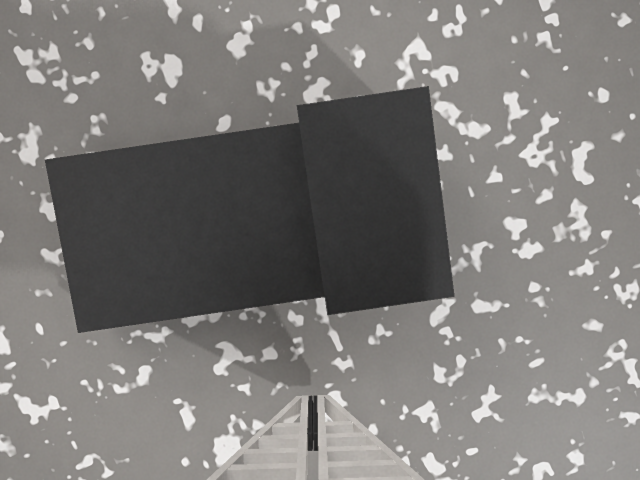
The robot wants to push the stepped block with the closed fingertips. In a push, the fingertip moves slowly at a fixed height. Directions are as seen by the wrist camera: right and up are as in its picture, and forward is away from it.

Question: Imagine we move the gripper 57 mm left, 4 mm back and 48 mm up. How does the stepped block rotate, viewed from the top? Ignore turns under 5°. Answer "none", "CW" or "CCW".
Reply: CW

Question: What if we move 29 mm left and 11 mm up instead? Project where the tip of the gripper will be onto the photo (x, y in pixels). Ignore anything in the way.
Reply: [218, 366]
